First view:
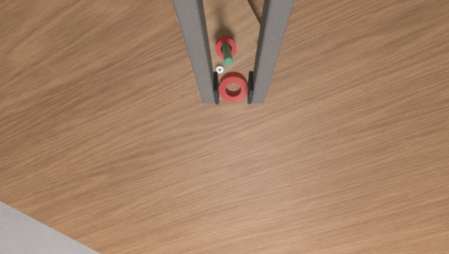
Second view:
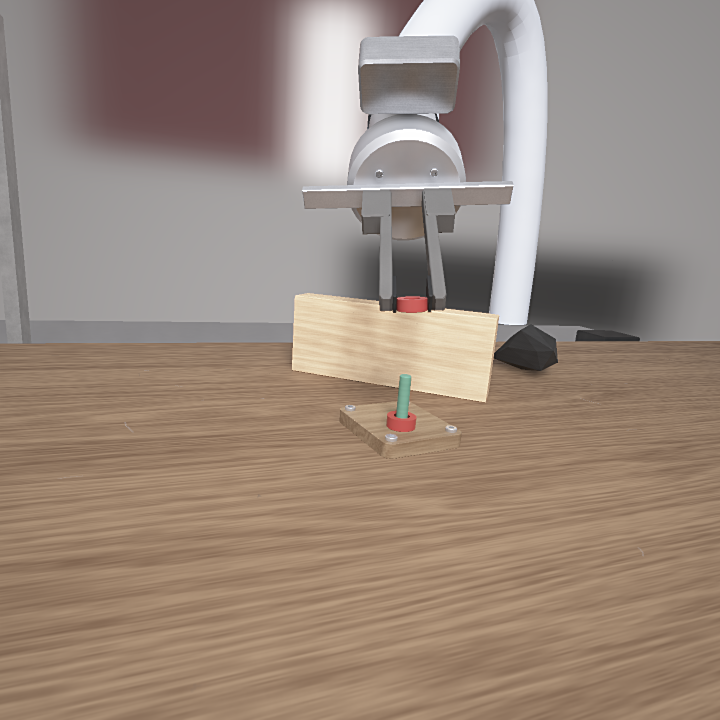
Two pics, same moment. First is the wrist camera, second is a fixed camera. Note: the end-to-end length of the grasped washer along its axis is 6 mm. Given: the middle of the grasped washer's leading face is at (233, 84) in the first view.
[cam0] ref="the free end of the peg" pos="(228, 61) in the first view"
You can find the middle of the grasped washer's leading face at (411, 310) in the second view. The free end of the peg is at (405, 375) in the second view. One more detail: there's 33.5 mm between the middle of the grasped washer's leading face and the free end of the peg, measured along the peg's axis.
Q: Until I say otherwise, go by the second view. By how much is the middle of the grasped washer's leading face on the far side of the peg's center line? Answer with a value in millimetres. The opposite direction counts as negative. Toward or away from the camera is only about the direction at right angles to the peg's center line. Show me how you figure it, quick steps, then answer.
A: The second view: leading end at (411, 310), peg at (405, 375)
The first view: leading end at (233, 84), peg at (228, 61)
Let g be the gap along the axis, d the offset away from the second view's camera, and s the offset to the right in the second view
s ≈ 0.0 mm
In the second view it looks 32.8 mm out along the axis: 0.97 g + 0.26 d = 32.8
In the first view it looks 12.2 mm out along the axis: 0.41 g - 0.89 d + 0.19 s = 12.2
Solving: g = 33.4 mm, d = 1.7 mm
Answer: 1.7
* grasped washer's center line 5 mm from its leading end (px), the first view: (233, 88)
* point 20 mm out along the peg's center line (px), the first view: (231, 75)
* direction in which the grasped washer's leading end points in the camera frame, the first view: [0.03, -0.63, 0.77]
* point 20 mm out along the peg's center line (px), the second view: (409, 337)
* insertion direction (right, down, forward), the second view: [-0.07, 0.97, 0.24]
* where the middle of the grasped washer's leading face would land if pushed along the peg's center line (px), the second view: (405, 374)
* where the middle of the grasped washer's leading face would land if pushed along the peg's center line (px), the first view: (228, 59)
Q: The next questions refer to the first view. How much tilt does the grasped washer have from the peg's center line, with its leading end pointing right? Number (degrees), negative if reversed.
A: 5
